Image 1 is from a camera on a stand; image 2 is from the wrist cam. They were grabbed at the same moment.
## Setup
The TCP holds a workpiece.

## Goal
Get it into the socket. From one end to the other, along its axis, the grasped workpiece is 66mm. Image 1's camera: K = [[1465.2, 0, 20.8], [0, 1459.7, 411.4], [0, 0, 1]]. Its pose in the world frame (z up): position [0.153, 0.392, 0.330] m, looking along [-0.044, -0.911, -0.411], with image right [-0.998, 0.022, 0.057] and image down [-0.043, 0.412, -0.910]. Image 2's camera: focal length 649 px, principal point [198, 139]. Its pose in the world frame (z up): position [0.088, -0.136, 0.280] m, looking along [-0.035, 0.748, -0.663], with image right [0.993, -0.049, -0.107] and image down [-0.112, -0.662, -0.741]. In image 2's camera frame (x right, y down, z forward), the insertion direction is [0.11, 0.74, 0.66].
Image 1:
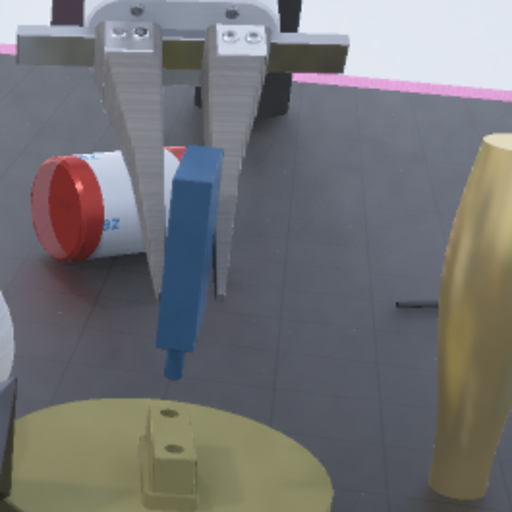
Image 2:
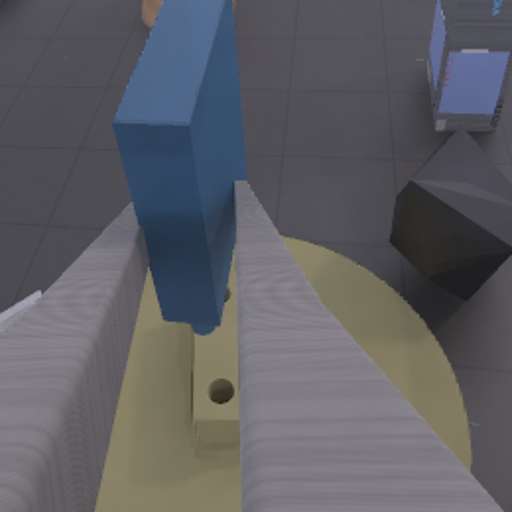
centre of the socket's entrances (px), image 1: [172, 430]
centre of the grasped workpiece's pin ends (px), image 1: [177, 361]
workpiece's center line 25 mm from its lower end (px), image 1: [185, 288]
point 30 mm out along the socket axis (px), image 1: [181, 346]
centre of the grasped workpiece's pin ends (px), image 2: [214, 273]
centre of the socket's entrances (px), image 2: [220, 339]
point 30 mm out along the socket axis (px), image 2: [209, 269]
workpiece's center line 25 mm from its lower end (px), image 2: [203, 201]
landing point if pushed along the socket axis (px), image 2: [223, 332]
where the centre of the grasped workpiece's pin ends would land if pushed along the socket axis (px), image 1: [170, 433]
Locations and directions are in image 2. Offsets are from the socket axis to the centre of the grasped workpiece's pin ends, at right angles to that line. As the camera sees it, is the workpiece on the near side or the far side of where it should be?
the far side
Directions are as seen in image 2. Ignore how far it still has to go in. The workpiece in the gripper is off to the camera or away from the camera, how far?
Away from the camera, 2.0 mm.
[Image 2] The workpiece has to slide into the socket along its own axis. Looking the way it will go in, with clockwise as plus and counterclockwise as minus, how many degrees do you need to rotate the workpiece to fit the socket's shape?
-10°
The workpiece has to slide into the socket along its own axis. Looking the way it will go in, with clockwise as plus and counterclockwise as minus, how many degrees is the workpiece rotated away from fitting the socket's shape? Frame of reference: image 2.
+10°
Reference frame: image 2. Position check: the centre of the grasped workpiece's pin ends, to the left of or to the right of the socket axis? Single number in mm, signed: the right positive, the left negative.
1.1
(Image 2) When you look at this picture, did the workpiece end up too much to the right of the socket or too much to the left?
right
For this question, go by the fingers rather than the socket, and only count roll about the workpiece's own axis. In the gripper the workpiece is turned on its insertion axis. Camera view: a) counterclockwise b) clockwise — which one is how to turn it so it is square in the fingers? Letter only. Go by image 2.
a
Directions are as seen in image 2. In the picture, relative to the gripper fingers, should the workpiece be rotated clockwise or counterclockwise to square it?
It should be rotated counterclockwise.
